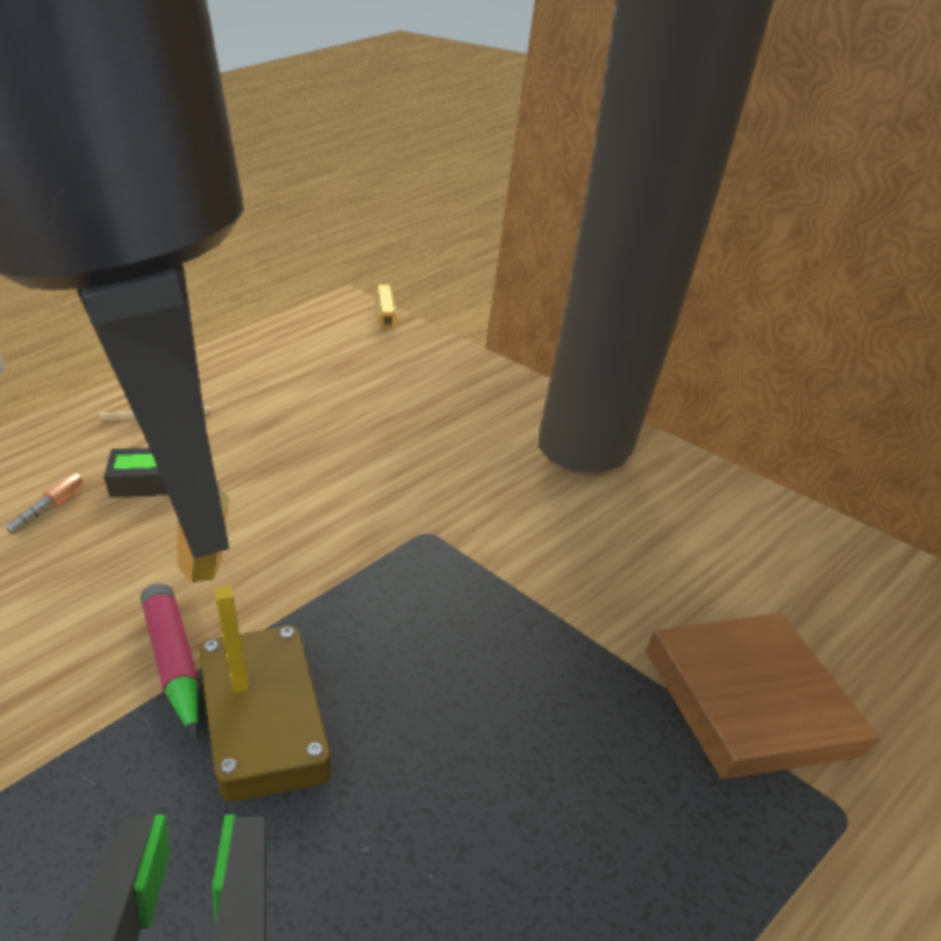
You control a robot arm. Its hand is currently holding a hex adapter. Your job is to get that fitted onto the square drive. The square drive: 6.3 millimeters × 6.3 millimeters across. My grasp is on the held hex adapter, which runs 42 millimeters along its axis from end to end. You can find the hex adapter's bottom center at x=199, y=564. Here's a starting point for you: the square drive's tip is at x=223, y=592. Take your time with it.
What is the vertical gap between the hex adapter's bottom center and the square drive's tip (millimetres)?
8.9 mm

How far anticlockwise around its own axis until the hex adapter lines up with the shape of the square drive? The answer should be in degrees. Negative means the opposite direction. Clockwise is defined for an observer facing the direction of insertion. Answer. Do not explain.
-4

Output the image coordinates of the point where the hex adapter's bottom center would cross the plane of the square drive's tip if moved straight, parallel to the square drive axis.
x=203, y=582

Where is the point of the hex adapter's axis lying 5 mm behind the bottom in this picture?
x=199, y=557

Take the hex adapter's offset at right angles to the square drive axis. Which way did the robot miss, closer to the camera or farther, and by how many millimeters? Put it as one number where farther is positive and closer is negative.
+6.7 mm

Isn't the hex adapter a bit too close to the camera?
No

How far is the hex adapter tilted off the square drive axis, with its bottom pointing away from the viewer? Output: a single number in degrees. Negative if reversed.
23

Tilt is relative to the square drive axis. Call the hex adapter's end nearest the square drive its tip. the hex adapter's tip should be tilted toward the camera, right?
yes

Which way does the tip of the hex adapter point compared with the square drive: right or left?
Left

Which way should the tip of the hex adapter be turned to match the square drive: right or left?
Right

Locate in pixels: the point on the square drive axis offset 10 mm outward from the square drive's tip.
x=219, y=571
